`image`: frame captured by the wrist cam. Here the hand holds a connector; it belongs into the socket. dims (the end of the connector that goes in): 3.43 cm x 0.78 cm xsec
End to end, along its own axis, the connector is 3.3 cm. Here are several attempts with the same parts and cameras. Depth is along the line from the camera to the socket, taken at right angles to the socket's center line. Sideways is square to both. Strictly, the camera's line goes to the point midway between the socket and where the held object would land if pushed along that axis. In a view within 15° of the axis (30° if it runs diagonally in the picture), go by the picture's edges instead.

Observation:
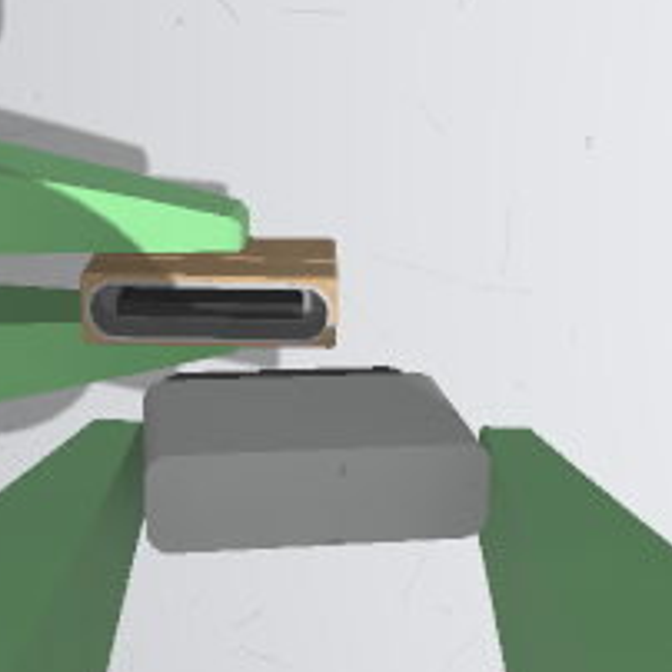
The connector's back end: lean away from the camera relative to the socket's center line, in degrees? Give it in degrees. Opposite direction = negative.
-4

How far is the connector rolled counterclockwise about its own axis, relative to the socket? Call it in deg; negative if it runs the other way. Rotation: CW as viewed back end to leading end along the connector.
0
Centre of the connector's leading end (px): (284, 396)
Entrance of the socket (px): (209, 312)

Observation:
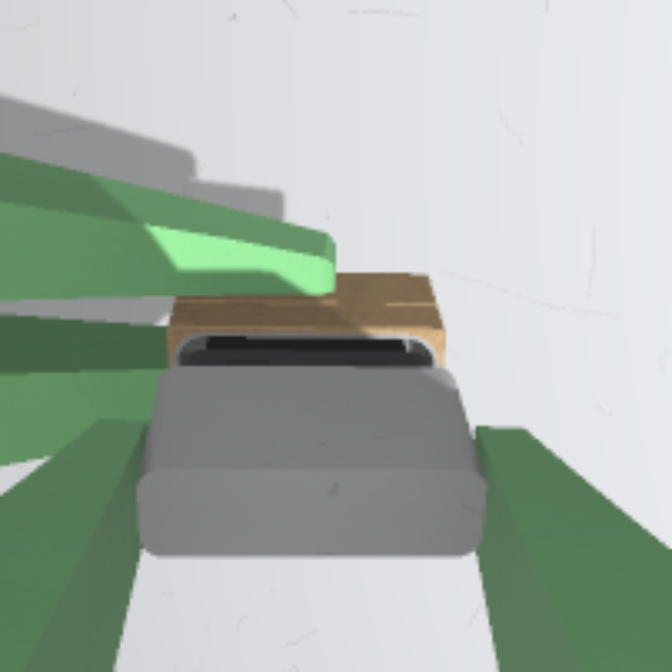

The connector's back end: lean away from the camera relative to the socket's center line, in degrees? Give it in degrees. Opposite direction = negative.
3

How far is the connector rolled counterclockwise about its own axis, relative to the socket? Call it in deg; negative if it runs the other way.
0
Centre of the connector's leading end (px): (306, 375)
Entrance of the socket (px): (306, 365)

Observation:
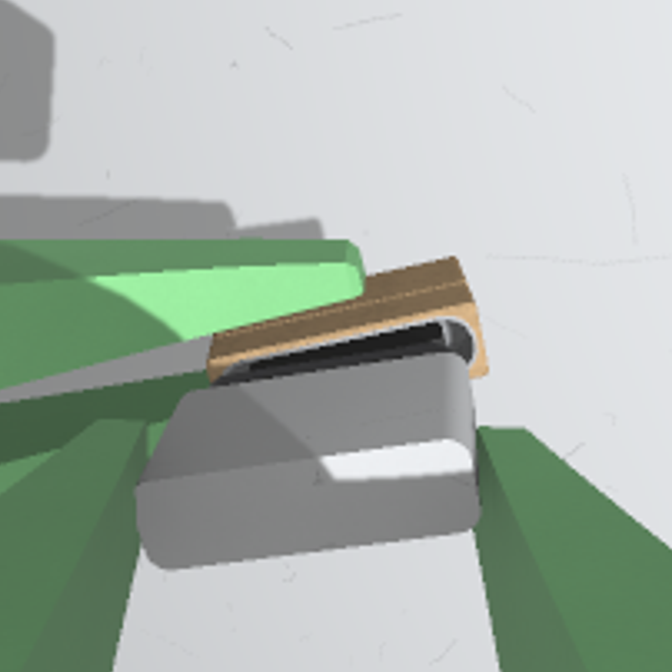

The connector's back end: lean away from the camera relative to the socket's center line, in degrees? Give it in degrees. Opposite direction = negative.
1

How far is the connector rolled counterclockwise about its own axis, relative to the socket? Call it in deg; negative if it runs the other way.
-2
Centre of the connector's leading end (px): (331, 385)
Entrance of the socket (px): (347, 369)

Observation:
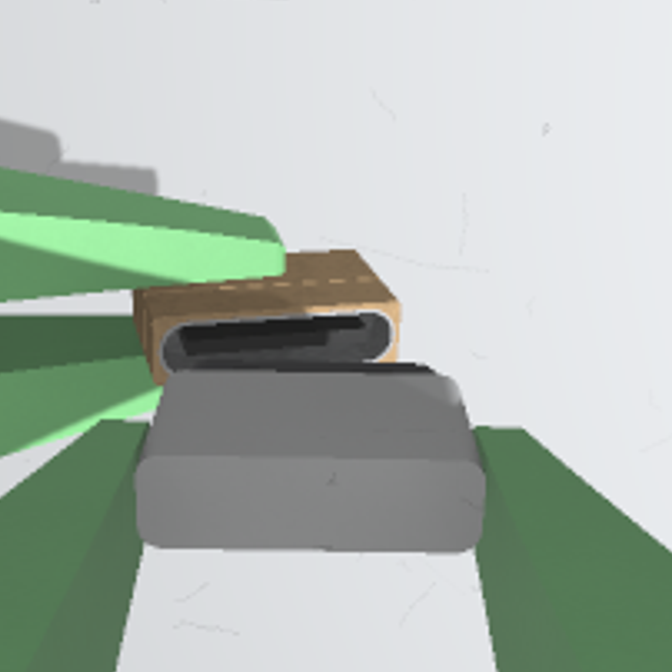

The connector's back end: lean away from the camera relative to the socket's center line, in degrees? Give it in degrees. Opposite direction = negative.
-12

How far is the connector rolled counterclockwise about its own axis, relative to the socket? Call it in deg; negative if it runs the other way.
1
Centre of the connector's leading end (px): (312, 388)
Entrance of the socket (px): (280, 343)

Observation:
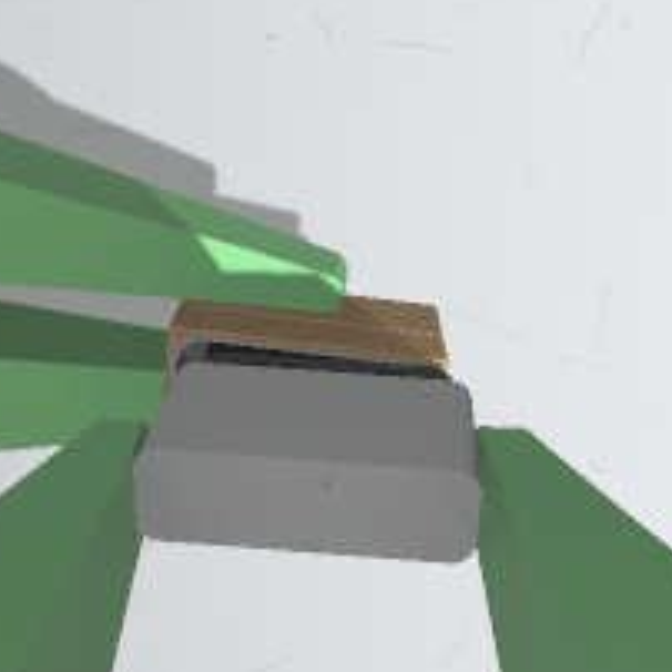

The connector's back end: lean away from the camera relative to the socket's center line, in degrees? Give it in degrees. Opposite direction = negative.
1

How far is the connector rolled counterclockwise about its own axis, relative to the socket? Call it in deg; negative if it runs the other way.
4
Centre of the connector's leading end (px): (326, 385)
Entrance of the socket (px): (304, 381)

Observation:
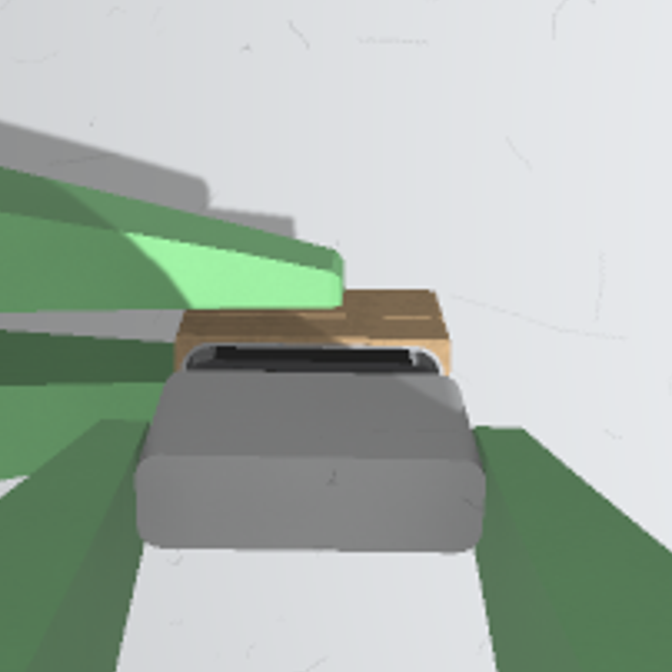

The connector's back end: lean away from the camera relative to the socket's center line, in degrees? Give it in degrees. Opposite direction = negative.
0

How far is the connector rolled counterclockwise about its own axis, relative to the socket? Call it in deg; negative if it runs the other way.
0
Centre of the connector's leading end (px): (312, 388)
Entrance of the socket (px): (312, 375)

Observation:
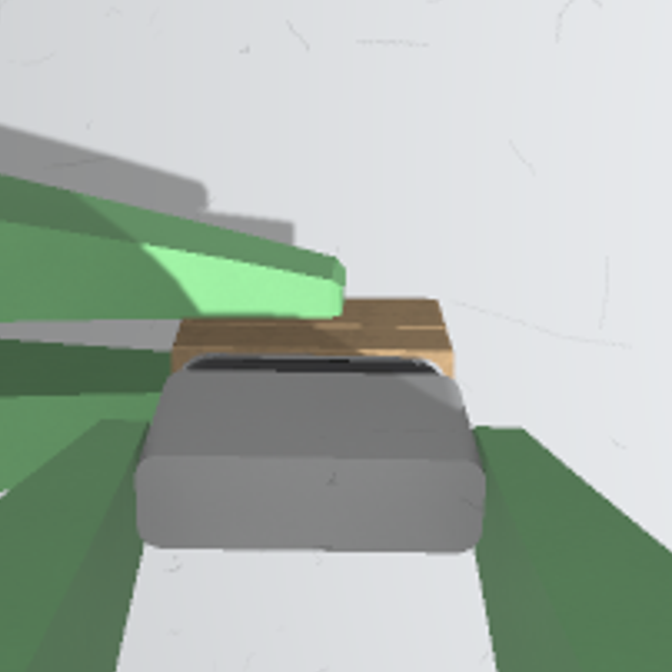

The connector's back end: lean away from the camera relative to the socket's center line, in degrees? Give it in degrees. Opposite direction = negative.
0

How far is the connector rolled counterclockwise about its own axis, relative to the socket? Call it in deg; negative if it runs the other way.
0
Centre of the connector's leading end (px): (312, 388)
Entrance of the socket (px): (312, 387)

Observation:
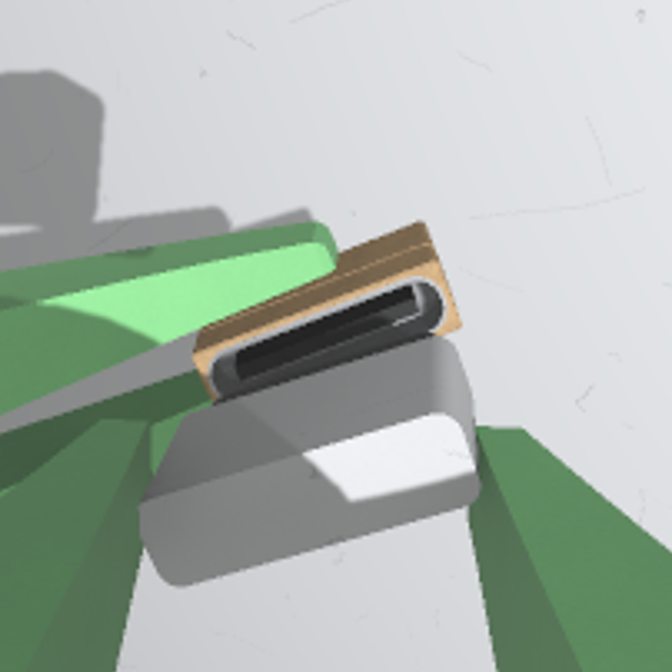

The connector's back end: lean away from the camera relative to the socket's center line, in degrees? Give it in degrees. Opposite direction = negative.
-1

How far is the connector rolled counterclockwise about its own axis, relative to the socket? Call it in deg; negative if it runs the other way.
-2
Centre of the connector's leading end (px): (329, 390)
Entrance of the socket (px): (326, 342)
